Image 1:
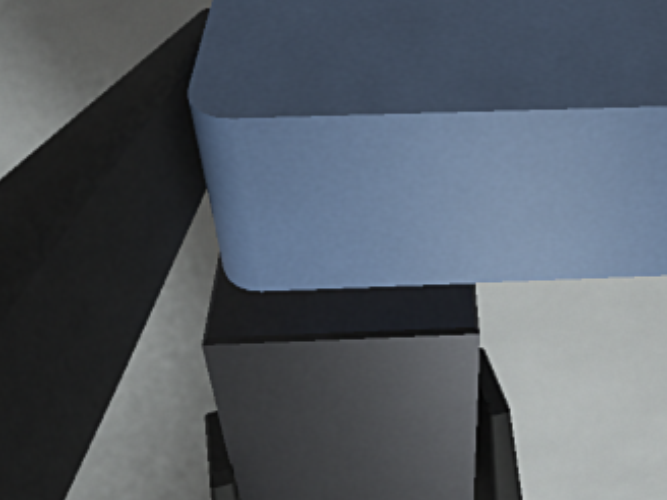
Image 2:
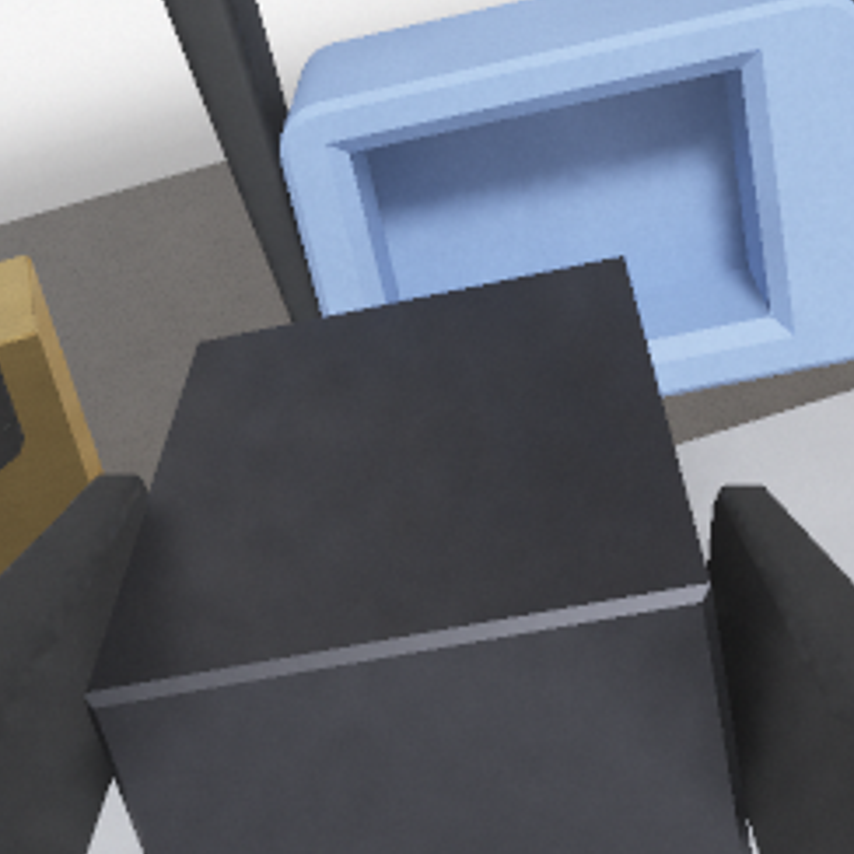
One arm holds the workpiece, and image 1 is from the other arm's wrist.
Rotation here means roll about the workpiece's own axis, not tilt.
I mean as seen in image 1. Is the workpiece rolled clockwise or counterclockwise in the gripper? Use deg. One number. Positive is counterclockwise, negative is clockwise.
-13

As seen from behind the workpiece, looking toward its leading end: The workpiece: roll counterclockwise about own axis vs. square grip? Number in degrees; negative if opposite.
13

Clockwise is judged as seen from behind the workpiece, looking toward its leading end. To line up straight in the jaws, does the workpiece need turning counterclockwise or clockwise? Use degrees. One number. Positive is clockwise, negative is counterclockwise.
13
